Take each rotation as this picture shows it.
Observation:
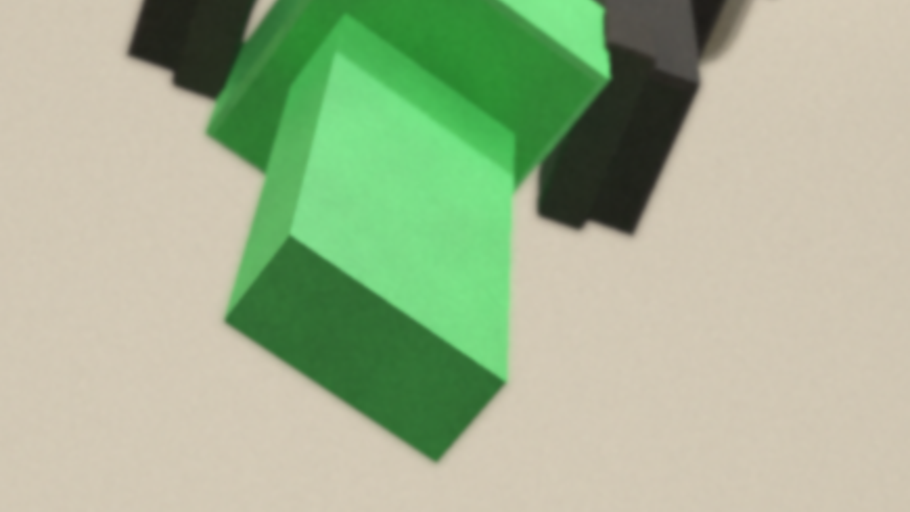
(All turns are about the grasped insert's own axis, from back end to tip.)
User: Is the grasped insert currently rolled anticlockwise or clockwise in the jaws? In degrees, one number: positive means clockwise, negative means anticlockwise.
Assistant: 17
